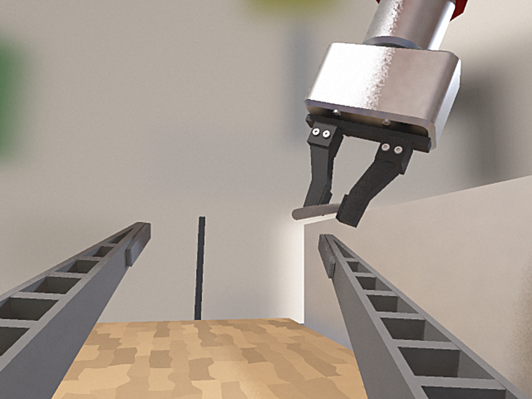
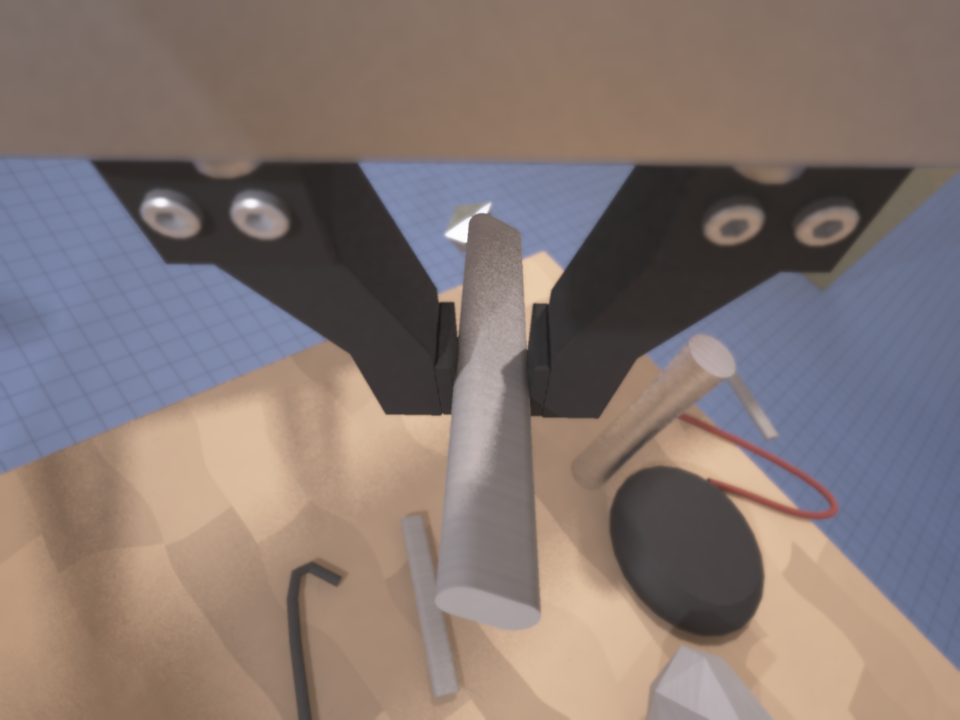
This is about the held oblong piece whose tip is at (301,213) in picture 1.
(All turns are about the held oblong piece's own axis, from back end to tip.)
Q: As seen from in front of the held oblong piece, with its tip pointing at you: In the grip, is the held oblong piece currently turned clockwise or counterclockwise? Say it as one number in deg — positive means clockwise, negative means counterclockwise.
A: -30
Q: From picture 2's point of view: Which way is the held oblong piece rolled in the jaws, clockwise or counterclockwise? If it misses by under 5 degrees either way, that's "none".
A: clockwise
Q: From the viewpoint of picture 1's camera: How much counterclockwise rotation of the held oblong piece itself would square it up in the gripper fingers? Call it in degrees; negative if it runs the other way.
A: -30
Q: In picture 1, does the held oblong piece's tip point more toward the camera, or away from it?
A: toward
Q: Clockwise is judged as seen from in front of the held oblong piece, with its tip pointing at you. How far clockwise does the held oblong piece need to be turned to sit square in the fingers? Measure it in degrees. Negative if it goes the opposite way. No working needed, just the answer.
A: 30
